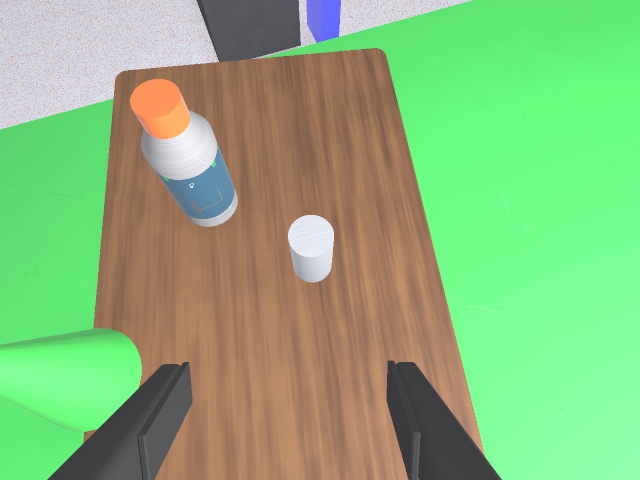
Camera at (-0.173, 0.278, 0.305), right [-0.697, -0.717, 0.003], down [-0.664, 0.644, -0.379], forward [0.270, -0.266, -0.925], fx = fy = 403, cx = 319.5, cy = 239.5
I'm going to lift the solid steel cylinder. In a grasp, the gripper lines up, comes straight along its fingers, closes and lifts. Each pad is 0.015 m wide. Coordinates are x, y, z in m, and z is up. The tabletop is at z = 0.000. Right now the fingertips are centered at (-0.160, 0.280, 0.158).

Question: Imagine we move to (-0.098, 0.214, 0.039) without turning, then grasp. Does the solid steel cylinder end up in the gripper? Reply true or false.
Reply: true

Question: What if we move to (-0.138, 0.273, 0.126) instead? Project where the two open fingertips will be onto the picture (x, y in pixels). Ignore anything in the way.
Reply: (194, 335) and (347, 333)

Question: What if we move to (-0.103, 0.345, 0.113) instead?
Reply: (24, 399) and (176, 397)

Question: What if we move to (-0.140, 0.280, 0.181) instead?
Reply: (130, 328) and (350, 326)

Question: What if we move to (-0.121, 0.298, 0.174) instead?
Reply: (56, 328) and (265, 327)
